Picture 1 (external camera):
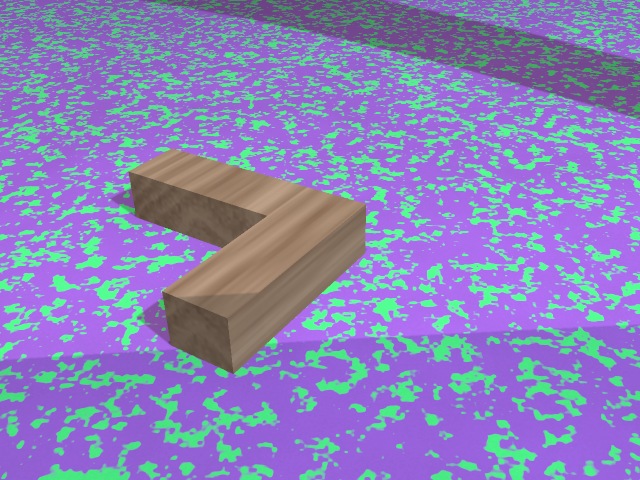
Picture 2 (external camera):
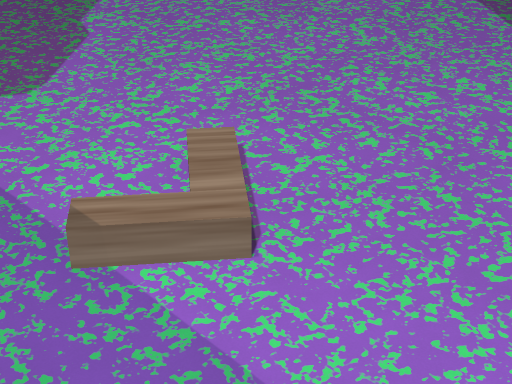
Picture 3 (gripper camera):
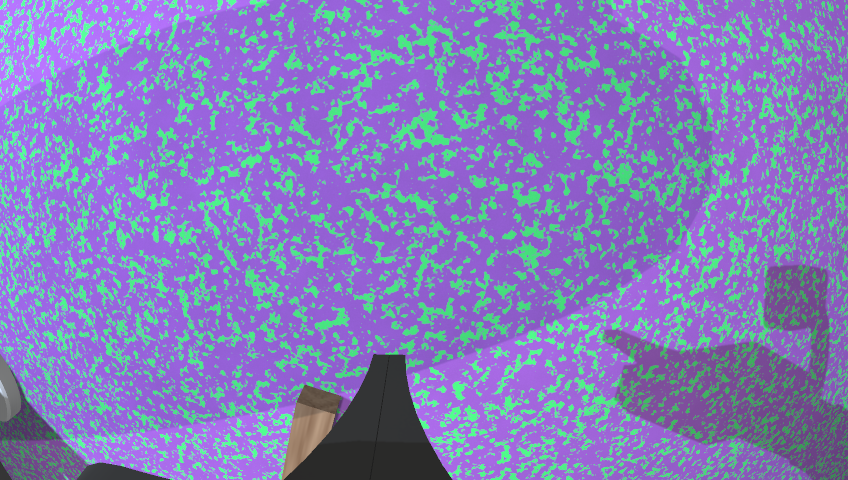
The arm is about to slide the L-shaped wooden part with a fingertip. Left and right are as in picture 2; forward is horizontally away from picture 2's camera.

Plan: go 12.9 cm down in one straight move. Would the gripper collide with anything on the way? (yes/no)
yes
